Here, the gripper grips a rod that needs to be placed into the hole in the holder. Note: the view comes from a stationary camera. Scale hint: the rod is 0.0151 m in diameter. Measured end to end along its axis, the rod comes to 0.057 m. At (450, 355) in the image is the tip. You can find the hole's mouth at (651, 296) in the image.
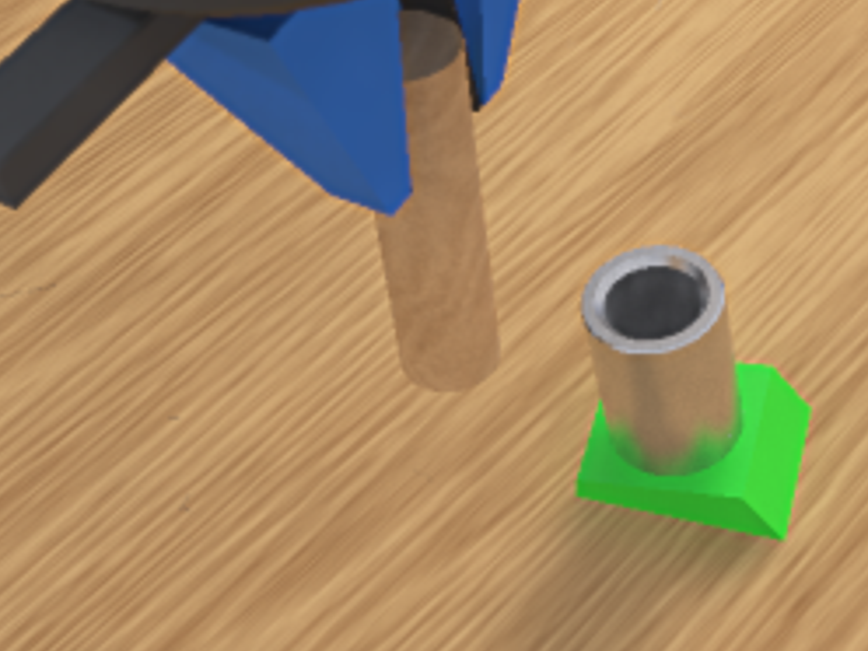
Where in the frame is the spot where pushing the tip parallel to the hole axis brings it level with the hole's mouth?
(461, 387)
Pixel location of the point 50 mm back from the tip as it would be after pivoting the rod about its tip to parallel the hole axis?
(372, 106)
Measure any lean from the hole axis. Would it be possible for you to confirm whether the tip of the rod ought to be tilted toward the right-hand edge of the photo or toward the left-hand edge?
It ought to be tilted toward the right-hand edge.
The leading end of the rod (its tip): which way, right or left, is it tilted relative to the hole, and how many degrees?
Left, 6°
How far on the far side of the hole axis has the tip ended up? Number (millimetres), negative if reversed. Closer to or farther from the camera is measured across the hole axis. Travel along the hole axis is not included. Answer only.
-9
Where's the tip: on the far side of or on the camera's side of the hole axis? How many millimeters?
camera's side, 9 mm
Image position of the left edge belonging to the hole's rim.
(603, 308)
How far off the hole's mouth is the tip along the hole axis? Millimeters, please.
8 mm
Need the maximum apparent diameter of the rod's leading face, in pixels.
101 px
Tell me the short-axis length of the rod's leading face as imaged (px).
73 px
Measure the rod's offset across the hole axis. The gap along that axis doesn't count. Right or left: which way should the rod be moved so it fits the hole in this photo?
right
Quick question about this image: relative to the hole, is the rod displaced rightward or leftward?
It's displaced leftward.
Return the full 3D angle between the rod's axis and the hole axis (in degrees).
6 degrees
